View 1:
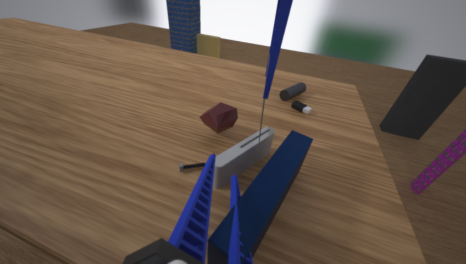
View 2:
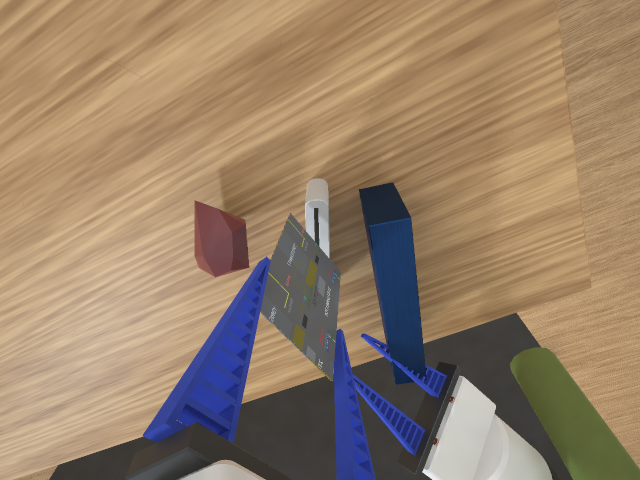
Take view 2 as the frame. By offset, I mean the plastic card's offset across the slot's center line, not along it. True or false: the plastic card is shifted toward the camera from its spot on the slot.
True
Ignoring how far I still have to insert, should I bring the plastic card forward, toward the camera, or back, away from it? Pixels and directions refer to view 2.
I should bring it back.
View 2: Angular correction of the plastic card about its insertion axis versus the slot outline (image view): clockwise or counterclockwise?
clockwise
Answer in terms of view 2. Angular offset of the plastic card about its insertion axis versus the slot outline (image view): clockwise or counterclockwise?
counterclockwise
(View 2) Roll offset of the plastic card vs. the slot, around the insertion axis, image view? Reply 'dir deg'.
ccw 36
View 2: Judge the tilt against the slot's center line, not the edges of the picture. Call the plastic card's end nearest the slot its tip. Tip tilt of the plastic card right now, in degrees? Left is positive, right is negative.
-6°
